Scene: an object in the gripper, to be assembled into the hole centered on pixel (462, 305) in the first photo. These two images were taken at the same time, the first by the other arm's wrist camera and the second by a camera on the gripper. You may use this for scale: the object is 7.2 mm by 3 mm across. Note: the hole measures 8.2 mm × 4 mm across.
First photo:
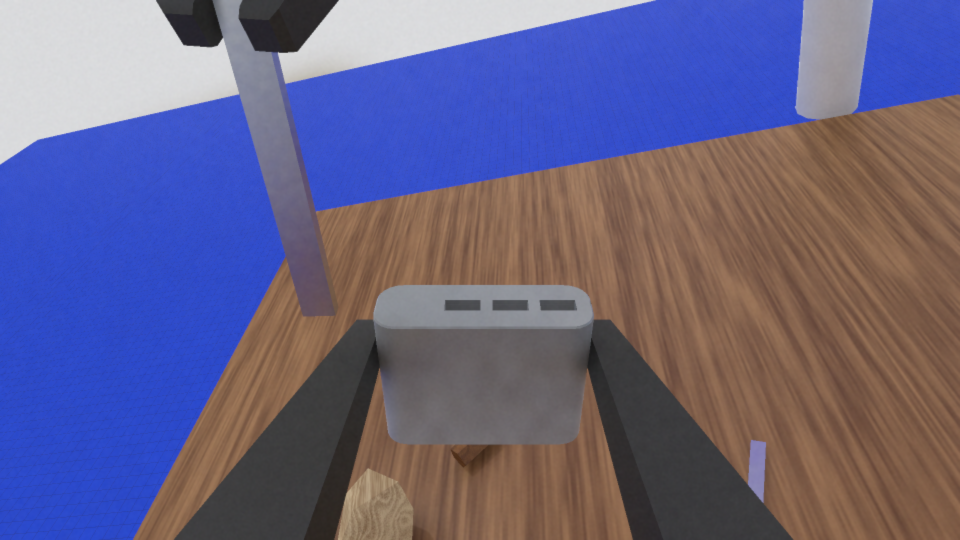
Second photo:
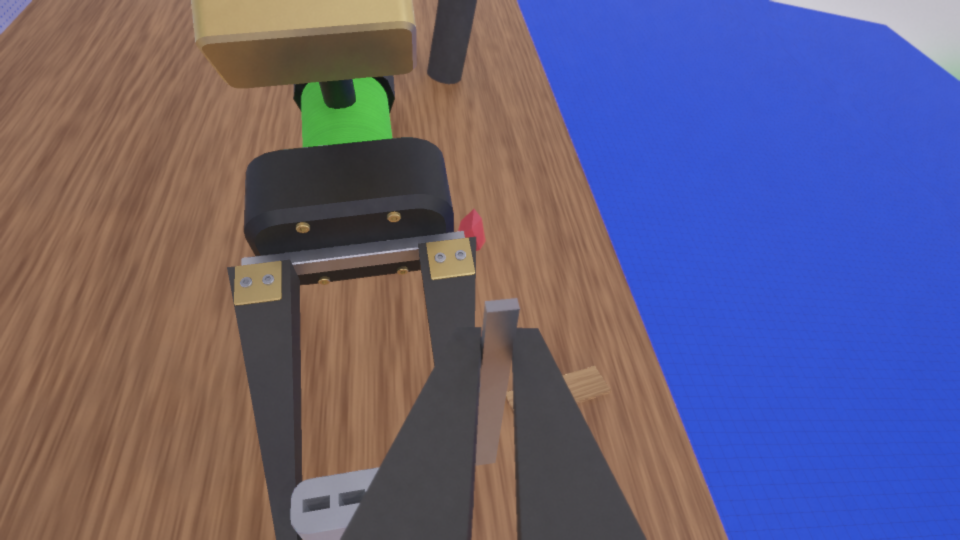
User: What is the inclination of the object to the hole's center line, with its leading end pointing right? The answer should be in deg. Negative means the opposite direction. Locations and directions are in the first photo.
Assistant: +3

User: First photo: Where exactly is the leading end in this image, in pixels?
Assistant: x=320, y=311

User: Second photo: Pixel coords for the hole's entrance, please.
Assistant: x=387, y=491

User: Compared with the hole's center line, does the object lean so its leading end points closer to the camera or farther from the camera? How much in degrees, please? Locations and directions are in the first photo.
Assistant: farther, 1°

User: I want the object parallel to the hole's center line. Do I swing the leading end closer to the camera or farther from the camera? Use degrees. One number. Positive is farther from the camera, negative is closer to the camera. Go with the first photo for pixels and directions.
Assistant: -1

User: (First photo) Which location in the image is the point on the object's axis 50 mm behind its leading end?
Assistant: x=261, y=85

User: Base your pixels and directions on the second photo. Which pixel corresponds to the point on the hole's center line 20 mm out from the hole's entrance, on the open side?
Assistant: x=379, y=468

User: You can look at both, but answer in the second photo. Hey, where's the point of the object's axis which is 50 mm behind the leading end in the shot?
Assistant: x=493, y=379

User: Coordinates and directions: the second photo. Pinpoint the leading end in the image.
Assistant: x=483, y=460

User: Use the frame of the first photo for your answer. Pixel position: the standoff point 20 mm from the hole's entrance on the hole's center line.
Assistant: x=460, y=227

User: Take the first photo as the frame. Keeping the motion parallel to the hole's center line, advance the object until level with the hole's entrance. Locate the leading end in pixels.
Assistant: x=321, y=316

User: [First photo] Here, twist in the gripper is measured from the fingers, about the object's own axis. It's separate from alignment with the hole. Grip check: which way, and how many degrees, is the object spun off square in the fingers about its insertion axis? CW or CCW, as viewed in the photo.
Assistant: CCW 11°

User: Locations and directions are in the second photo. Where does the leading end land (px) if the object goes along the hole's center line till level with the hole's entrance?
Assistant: x=483, y=461

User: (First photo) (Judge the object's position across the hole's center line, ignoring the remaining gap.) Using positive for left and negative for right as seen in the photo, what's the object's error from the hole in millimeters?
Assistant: +31.4 mm

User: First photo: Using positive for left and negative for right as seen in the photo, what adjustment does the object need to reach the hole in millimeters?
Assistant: -31.4 mm
